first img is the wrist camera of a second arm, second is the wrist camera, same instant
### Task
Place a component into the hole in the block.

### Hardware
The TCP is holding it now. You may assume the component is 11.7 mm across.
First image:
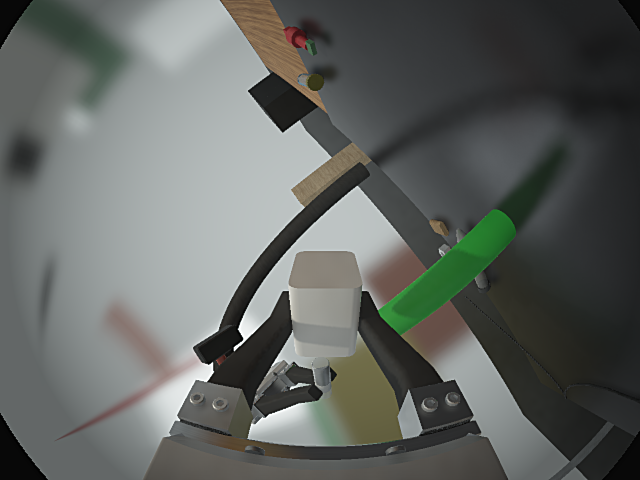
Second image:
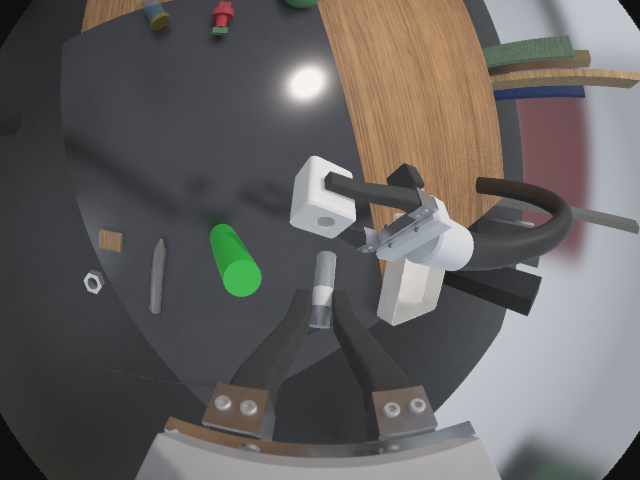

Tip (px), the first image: (320, 363)
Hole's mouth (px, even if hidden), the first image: (322, 336)
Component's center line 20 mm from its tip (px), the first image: (322, 377)
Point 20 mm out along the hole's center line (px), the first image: (322, 357)
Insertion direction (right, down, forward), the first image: [0.00, -0.95, -0.32]
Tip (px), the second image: (327, 254)
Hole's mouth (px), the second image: (325, 222)
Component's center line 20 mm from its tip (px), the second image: (323, 284)
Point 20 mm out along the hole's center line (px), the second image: (325, 248)
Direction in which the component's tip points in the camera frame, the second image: [0.10, -0.84, 0.53]
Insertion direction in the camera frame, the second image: [0.01, -0.84, 0.54]
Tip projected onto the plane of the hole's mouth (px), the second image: (327, 221)
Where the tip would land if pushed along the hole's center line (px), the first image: (319, 336)

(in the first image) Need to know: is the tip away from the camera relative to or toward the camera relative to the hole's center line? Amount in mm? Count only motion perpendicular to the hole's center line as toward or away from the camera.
0 mm

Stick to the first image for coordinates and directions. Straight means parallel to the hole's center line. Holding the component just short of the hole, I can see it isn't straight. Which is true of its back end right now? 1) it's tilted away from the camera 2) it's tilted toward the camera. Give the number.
1

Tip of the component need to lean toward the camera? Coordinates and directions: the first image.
No

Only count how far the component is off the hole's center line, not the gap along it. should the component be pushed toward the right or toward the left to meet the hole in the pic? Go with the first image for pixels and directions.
toward the right

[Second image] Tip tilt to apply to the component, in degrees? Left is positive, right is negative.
+5.4°
